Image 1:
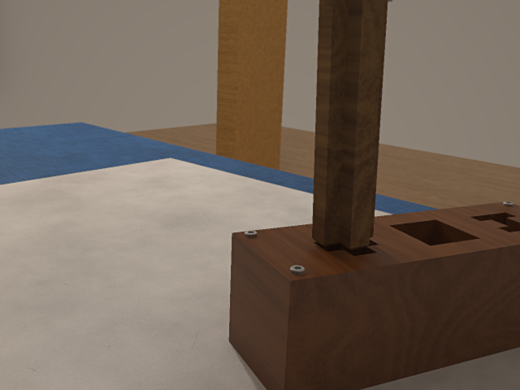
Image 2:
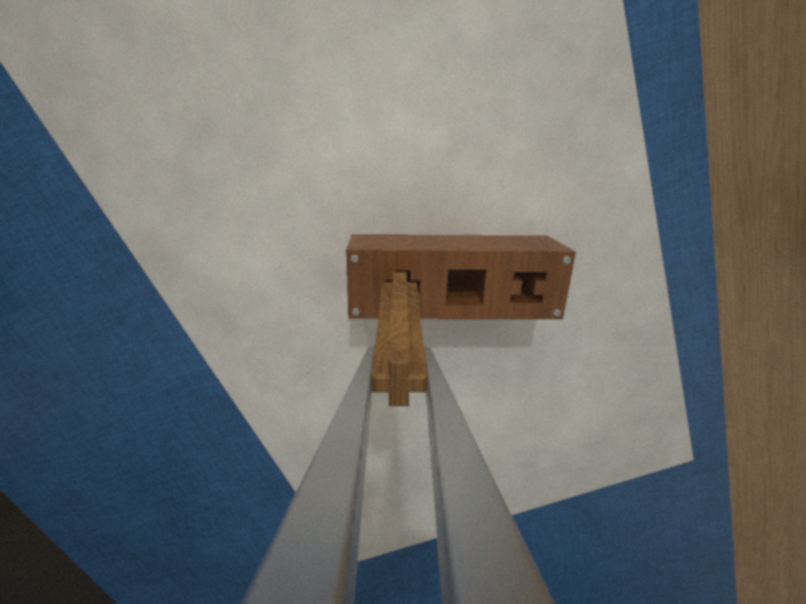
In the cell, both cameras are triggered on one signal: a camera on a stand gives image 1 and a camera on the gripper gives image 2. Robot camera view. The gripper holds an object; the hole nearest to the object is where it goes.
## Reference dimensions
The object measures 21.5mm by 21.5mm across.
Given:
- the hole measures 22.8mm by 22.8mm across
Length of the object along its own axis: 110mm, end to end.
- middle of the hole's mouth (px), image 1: (347, 243)
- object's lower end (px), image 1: (342, 240)
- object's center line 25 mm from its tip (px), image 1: (345, 174)
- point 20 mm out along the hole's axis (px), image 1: (351, 191)
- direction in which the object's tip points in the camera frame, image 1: [0.00, 0.96, 0.28]
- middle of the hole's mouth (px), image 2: (402, 287)
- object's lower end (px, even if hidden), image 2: (399, 287)
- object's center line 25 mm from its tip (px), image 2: (399, 302)
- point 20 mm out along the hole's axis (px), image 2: (404, 298)
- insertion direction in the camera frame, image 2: [-0.02, -0.37, 0.93]
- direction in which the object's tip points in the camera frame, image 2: [0.02, -0.36, 0.93]
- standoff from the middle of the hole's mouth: 1.5 mm
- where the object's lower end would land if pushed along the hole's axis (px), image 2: (399, 286)
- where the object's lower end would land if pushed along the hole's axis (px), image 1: (342, 243)
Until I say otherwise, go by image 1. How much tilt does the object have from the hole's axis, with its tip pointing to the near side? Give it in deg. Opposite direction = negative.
-1.2
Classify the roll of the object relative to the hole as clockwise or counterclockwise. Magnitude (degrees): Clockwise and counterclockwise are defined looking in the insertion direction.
0.9 degrees counterclockwise
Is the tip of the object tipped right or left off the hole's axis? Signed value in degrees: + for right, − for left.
1.9
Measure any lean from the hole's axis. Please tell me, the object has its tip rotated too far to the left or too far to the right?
Too far to the right.
